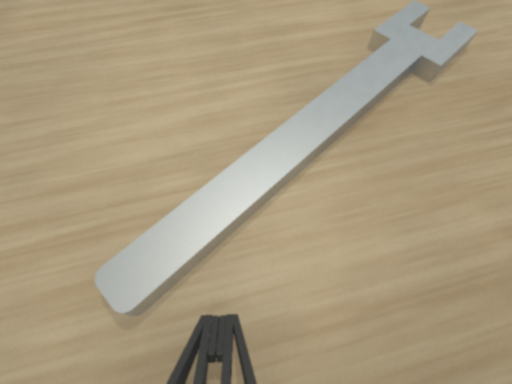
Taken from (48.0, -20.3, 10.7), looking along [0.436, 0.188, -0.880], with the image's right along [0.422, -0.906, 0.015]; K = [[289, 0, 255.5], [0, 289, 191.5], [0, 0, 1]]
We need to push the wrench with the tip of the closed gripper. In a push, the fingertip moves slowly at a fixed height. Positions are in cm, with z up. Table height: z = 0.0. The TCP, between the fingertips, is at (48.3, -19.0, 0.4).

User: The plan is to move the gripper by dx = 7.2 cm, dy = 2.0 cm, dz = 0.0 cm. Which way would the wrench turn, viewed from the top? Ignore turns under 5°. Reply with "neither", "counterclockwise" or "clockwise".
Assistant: clockwise

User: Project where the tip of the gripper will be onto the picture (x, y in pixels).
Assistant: (256, 140)
